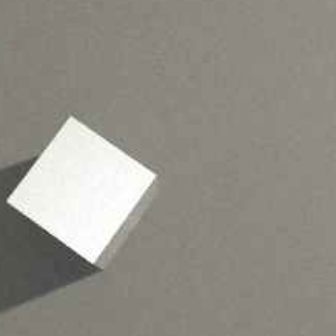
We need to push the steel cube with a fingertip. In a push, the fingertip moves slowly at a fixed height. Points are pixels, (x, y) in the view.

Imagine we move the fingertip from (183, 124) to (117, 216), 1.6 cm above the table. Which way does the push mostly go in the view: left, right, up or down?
down

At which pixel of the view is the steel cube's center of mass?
(87, 196)

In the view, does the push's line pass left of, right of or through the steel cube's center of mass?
Right of it

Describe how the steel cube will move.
It slides, and turns clockwise by about 40° (seen from above).
